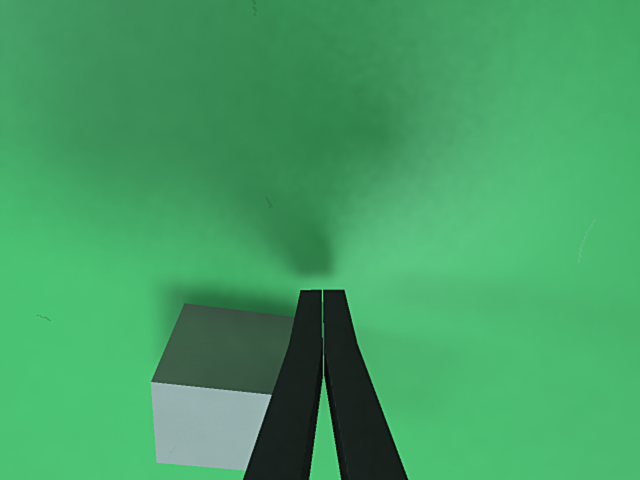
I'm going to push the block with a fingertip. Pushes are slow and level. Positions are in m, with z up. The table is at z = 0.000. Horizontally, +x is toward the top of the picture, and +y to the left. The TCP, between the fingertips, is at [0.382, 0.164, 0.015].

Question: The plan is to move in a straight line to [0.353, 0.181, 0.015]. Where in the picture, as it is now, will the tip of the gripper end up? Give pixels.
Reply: [270, 374]

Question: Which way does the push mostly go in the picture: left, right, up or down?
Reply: down

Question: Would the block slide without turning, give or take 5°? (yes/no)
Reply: no

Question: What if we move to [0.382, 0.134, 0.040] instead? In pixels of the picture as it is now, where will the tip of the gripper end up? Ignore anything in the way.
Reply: [452, 376]

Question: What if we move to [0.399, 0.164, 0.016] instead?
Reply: [322, 259]

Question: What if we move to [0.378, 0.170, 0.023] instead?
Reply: [302, 334]

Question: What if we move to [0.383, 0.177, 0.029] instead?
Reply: [270, 339]

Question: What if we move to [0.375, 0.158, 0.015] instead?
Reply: [341, 323]

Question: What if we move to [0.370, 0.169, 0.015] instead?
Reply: [305, 336]
